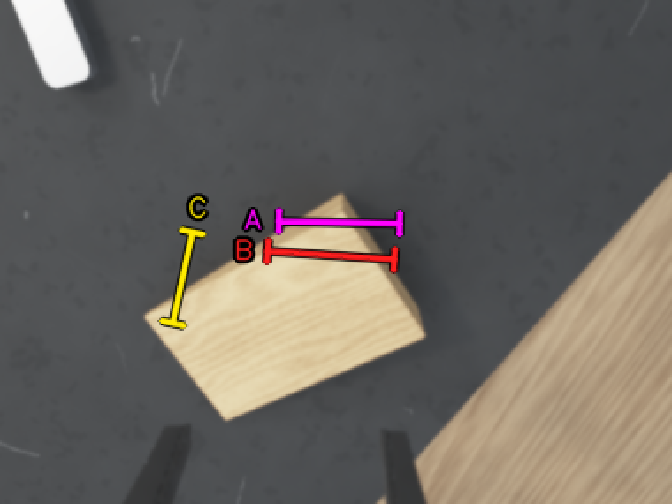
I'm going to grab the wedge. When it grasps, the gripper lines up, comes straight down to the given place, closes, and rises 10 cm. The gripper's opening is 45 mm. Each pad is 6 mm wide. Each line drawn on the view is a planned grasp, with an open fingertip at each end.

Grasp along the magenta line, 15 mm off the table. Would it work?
No
